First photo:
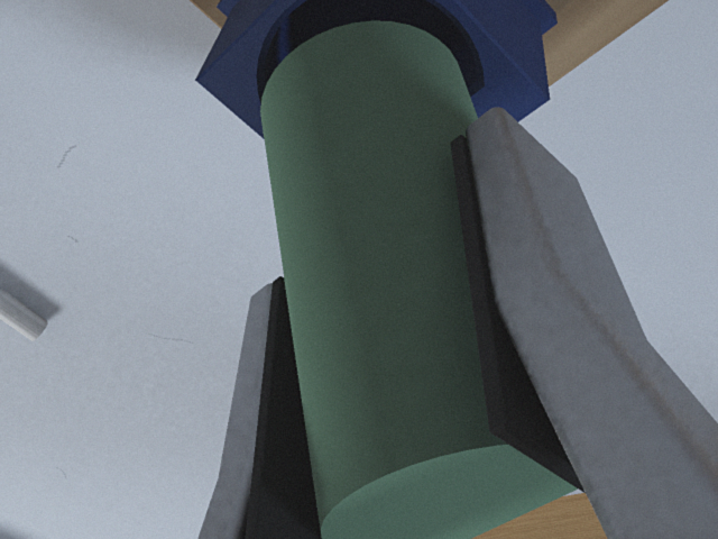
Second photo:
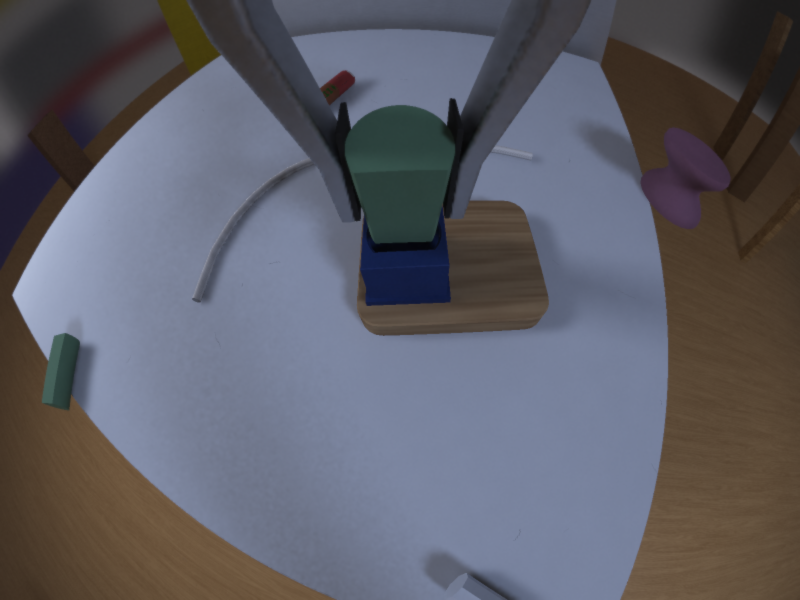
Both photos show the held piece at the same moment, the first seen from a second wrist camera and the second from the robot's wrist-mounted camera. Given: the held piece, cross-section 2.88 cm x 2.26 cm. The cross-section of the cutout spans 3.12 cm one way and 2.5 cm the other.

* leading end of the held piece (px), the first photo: (363, 106)
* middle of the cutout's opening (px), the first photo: (369, 91)
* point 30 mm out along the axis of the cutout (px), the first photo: (344, 217)
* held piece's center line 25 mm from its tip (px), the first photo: (397, 244)
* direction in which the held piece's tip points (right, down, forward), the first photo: [-0.17, -0.79, 0.59]
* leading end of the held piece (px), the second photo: (402, 224)
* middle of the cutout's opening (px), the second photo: (403, 232)
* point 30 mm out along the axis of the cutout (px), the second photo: (398, 181)
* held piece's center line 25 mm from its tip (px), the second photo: (401, 199)
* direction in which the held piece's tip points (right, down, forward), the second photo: [0.03, 0.12, 0.99]
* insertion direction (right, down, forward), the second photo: [0.08, 0.45, 0.89]
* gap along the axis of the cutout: 5 mm
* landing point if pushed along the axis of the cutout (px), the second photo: (403, 231)
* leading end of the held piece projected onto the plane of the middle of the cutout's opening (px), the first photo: (366, 89)
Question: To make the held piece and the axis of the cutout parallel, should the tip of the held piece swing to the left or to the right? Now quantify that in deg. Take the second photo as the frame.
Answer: 1° right
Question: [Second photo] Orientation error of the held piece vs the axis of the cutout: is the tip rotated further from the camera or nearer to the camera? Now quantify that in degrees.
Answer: 20° further
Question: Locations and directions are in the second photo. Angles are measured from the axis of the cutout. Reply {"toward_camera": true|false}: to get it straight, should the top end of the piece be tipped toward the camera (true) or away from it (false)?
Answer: {"toward_camera": false}
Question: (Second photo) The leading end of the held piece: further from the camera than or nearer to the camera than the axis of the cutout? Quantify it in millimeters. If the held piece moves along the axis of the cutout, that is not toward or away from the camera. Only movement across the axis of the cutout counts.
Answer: 0 mm
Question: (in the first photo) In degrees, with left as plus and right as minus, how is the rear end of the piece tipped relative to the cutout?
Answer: -18°
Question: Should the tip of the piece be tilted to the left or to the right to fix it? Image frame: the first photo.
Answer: The tip should be tilted to the right.
